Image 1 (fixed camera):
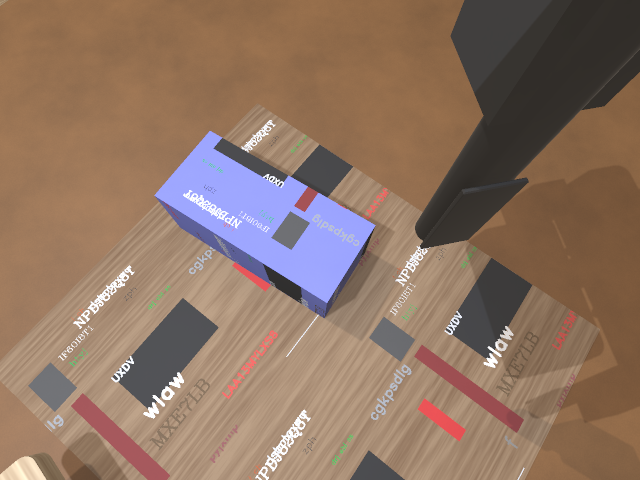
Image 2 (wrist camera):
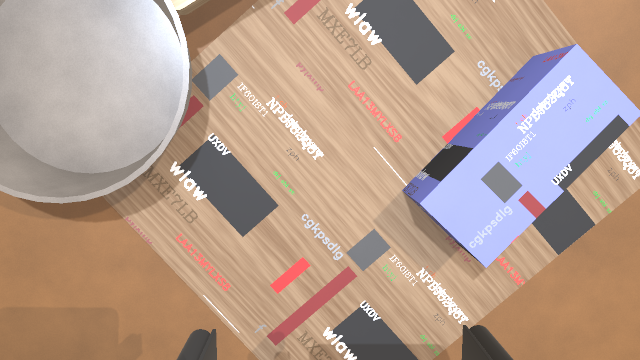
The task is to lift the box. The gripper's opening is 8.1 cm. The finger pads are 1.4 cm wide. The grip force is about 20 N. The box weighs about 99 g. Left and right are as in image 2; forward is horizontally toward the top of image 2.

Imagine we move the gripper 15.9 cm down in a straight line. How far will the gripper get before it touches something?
All the way
